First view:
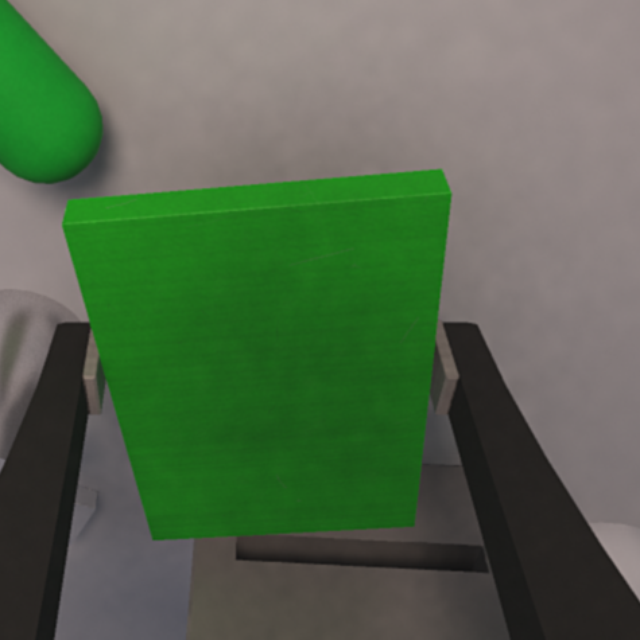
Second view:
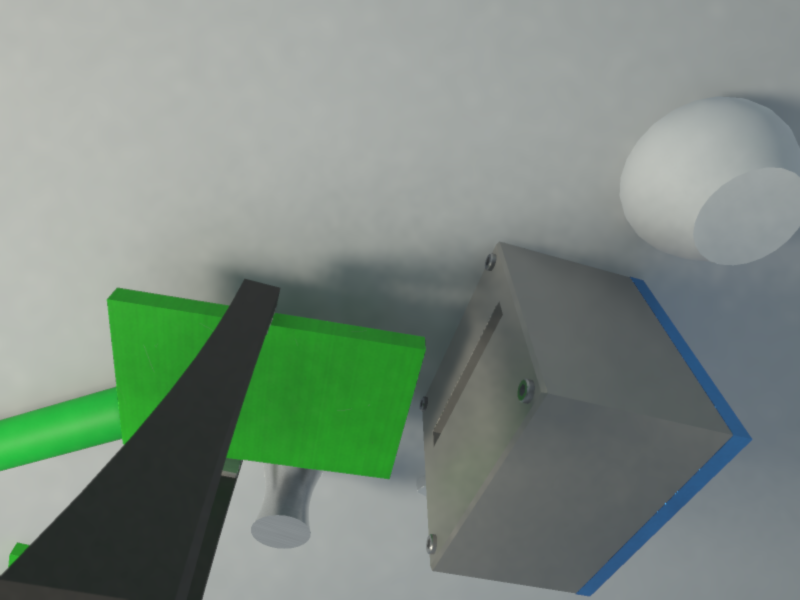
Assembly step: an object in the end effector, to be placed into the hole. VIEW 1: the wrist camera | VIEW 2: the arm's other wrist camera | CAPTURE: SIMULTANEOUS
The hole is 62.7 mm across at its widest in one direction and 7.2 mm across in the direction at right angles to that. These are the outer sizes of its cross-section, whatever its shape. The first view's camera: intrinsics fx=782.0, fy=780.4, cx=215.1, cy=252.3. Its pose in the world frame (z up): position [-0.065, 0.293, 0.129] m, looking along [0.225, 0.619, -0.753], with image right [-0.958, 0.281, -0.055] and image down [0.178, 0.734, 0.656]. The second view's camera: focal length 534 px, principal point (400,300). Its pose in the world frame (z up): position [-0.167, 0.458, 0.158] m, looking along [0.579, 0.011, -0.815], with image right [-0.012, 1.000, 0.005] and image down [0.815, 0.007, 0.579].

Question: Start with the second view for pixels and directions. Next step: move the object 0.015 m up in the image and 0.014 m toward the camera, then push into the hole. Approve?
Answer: No. Swing the object's rear end 4 degrees up in the image and 5 degrees toward the camera, pivoting on its tip. Roll it 3 degrees clockwise, as seen from its rear end. Then make that move, and guide it straight in.
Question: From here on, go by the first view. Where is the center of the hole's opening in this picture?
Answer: (360,552)
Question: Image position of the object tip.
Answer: (281,521)
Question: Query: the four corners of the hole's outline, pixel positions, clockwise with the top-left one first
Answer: (236,532), (482,545), (488,572), (235,559)
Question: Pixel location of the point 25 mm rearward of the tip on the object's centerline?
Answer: (275,459)
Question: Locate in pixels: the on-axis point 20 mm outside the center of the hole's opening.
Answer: (370,509)
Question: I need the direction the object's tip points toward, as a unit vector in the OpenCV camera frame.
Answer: [0.10, 0.76, 0.64]
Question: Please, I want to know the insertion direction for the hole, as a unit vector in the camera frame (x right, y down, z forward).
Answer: [0.00, 0.75, 0.66]
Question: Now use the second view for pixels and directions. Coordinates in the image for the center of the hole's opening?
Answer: (463,379)
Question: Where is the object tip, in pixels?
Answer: (406,413)
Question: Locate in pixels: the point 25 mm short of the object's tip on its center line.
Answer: (335,403)
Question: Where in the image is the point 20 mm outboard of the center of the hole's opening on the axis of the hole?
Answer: (406,366)
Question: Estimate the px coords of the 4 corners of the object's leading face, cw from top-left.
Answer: (425,336), (426,349), (389,479), (390,464)
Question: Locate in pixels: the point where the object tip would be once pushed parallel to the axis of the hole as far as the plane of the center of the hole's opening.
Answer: (442,420)
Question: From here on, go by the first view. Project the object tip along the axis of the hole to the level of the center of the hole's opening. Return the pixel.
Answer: (278,549)
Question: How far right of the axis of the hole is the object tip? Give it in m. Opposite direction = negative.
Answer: -0.020
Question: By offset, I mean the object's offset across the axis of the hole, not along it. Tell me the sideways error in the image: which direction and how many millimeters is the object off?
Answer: Left, 20 mm
